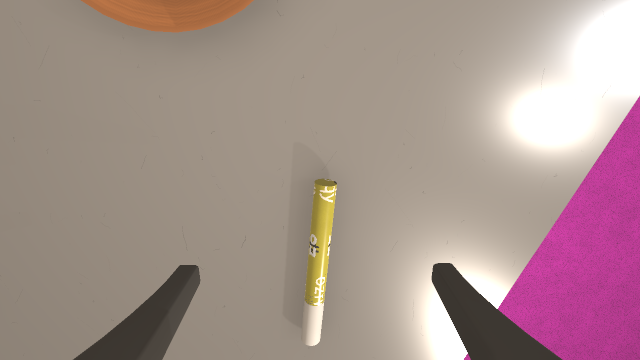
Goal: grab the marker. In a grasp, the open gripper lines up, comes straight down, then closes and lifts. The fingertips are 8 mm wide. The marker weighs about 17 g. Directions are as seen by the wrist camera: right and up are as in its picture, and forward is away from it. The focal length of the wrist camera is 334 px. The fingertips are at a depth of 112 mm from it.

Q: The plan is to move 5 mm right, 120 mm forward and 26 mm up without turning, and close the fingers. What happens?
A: It slips out of the fingers as they lift.
